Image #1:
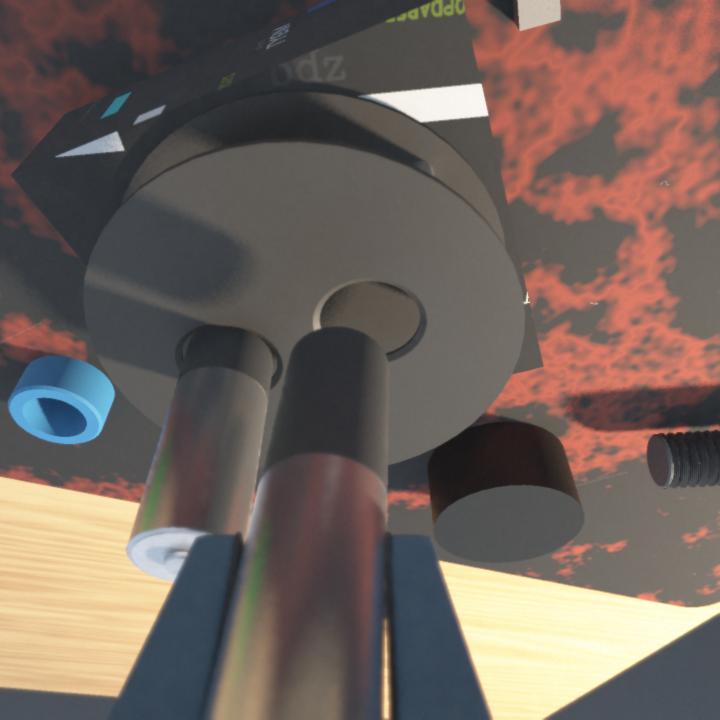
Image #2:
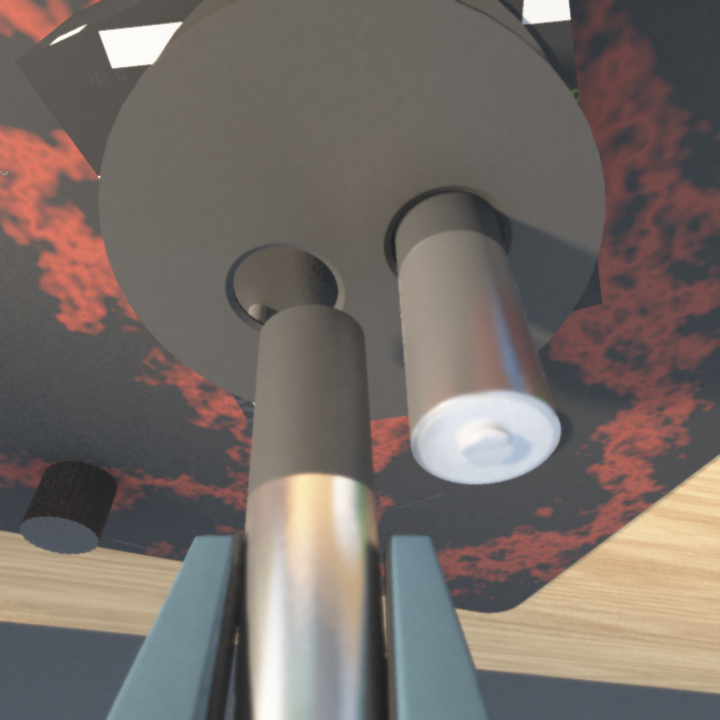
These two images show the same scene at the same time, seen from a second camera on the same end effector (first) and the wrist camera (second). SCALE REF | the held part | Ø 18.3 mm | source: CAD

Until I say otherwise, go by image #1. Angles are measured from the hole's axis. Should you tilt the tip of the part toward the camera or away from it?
toward

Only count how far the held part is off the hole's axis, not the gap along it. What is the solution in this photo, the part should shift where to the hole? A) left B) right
B

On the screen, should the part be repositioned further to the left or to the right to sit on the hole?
It should be repositioned further to the right.

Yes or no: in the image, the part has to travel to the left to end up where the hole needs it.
No

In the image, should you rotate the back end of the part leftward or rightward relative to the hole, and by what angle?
Rightward, 2.8°
